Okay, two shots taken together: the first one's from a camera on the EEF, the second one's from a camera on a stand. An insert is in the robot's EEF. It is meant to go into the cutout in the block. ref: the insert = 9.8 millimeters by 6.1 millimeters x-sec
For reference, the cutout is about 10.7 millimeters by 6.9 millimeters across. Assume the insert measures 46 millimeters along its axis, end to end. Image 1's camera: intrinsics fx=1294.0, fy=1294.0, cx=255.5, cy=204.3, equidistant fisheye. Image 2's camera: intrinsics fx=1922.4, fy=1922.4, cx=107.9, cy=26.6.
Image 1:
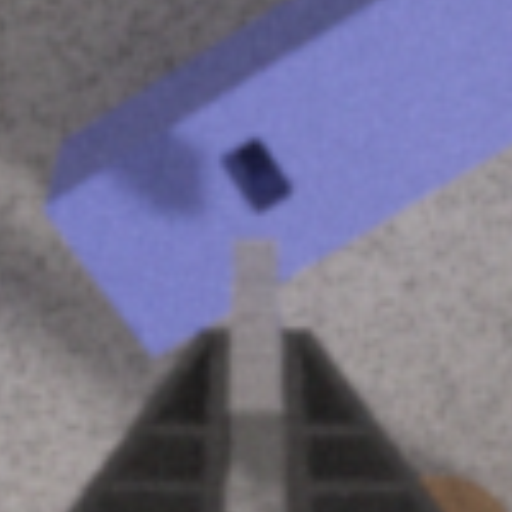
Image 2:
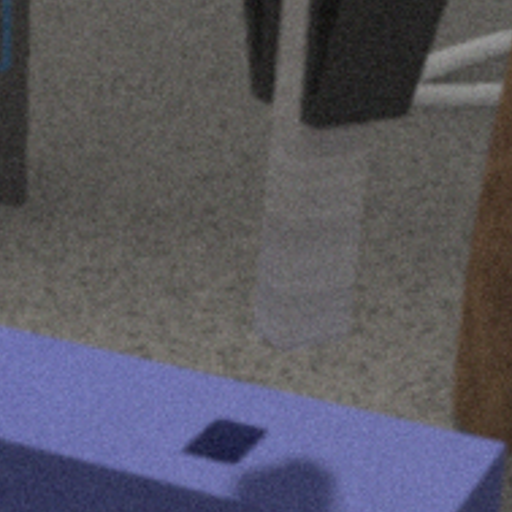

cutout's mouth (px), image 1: [257, 176]
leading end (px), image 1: [255, 268]
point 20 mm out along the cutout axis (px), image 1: [265, 228]
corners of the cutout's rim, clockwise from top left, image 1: [216, 159], [258, 133], [297, 192], [256, 217]
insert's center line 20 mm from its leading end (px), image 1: [255, 336]
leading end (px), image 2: [300, 335]
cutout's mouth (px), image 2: [225, 440]
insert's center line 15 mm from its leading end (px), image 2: [312, 215]
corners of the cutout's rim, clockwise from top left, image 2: [179, 452], [217, 417], [271, 430], [234, 466]
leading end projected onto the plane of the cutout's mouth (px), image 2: [295, 427]
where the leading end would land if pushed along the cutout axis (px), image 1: [251, 236]
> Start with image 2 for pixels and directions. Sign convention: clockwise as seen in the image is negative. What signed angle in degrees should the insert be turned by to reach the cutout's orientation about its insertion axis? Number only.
32
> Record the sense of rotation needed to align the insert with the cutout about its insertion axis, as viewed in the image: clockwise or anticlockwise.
anticlockwise
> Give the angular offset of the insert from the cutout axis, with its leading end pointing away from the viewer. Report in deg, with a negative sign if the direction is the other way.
2
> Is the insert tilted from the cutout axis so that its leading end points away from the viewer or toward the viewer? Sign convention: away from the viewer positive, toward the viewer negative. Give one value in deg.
2
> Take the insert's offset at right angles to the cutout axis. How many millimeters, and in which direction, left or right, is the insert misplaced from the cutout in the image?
8.1 mm, right
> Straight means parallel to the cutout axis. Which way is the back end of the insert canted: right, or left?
It's canted right.
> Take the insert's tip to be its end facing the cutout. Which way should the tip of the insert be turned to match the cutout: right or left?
Right
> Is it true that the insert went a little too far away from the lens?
Yes
